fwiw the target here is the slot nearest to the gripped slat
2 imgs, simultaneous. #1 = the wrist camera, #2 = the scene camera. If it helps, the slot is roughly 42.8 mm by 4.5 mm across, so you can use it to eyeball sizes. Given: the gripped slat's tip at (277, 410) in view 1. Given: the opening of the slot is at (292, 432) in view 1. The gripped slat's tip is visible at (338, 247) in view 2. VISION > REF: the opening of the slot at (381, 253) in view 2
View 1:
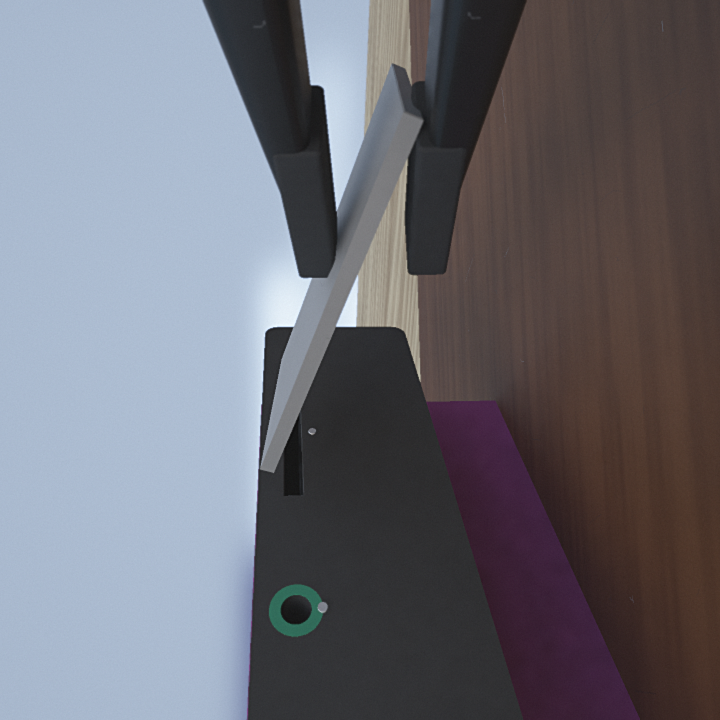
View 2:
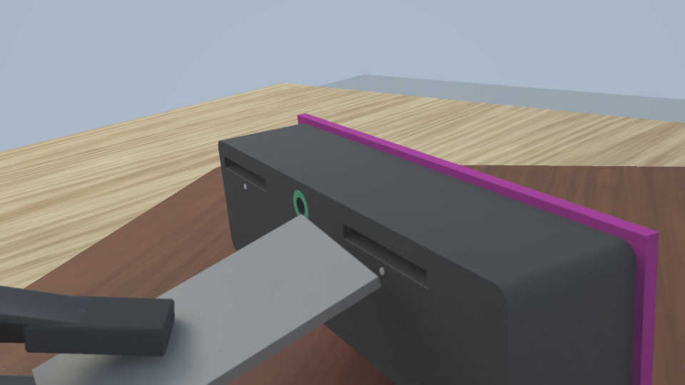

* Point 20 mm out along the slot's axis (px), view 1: (292, 375)
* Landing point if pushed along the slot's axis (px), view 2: (374, 236)
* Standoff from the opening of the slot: 11.0 mm
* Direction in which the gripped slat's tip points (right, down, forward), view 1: [-0.35, 0.75, 0.55]
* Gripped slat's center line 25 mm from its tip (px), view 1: (307, 334)
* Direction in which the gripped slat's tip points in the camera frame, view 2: [0.83, -0.48, 0.30]
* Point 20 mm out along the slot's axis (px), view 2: (314, 273)
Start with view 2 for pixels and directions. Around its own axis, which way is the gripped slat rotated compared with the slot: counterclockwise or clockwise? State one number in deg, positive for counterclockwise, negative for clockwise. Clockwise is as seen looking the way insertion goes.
-7
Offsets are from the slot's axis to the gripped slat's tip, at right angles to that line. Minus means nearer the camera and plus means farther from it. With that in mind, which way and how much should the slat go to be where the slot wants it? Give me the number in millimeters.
-1.1 mm
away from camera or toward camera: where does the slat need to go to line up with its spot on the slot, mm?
toward camera, 1.1 mm
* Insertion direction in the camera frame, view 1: [-0.07, 0.80, 0.59]
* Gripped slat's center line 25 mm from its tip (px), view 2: (257, 296)
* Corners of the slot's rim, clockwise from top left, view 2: (342, 223), (426, 271), (427, 288), (343, 238)
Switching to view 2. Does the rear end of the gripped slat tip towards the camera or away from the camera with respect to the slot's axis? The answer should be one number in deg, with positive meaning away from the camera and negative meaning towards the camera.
9
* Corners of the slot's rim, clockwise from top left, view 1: (284, 382), (299, 382), (303, 494), (284, 495)
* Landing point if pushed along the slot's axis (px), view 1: (278, 440)
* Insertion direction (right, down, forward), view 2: [0.87, -0.23, 0.43]
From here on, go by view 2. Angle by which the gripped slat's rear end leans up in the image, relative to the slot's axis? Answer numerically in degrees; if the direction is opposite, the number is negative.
-14
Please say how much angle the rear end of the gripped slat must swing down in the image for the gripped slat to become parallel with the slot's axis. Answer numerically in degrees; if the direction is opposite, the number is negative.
-14
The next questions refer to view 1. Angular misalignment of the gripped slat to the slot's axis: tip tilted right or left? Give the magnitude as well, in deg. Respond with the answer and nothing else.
16 degrees left
